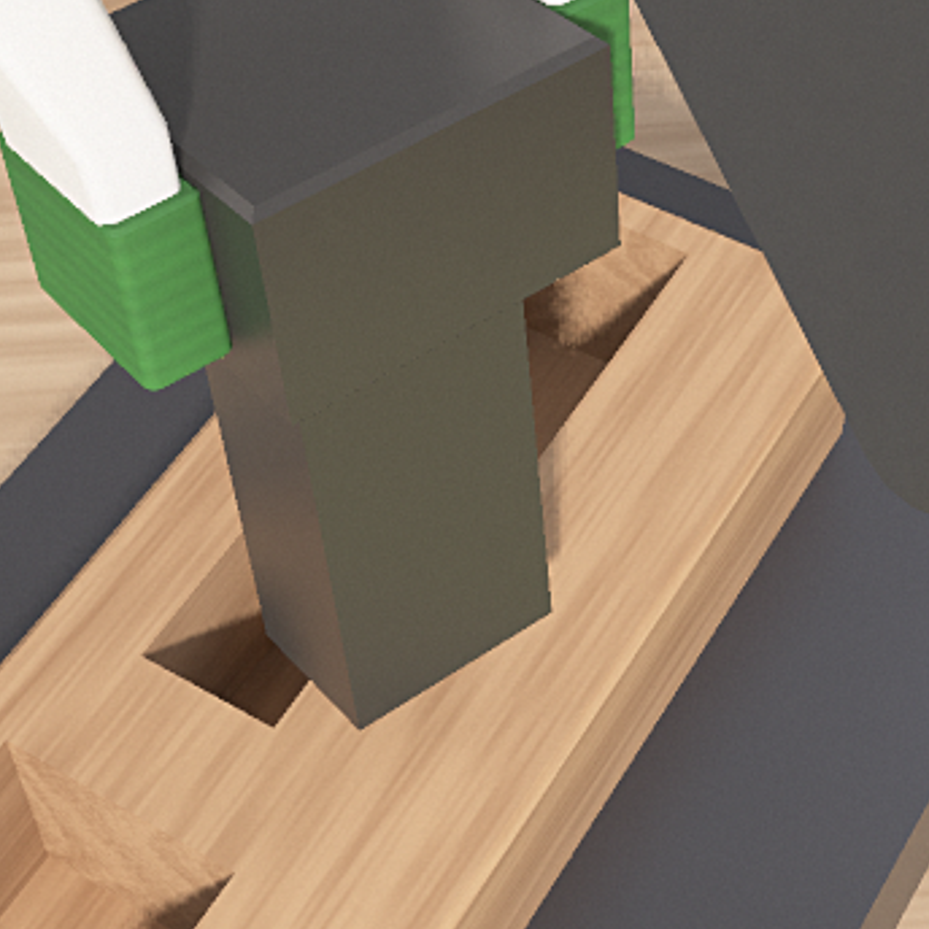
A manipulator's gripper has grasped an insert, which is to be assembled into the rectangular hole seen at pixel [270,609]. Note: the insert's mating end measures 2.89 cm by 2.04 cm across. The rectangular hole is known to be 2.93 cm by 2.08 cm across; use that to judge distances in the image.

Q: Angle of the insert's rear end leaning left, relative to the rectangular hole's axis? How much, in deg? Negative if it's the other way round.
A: +4

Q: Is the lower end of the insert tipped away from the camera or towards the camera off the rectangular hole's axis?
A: Towards

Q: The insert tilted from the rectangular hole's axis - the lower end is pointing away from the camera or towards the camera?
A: Towards

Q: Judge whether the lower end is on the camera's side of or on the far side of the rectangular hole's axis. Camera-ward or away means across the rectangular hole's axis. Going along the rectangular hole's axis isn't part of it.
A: Camera's side

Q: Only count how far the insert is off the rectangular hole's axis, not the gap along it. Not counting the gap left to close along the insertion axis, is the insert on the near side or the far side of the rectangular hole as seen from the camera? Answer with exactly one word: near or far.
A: near

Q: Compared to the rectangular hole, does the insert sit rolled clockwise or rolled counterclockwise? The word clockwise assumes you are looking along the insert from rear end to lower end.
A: Clockwise

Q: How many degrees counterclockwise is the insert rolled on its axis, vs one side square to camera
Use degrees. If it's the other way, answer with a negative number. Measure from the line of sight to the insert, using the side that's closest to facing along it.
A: +29

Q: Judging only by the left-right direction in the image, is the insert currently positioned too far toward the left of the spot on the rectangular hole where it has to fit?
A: No

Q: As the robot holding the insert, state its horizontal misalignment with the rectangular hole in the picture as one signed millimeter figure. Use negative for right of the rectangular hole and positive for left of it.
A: -17.2 mm
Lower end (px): x=408, y=623
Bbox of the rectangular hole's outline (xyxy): [141, 498, 397, 728]
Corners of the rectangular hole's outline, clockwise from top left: x=268, y=498, x=397, y=564, x=273, y=728, x=141, y=655
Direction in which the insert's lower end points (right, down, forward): [0.12, 0.72, 0.68]

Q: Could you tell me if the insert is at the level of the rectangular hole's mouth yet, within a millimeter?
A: No
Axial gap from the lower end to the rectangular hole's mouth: 12.2 mm
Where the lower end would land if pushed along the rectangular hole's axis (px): x=411, y=675
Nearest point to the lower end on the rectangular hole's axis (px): x=263, y=556
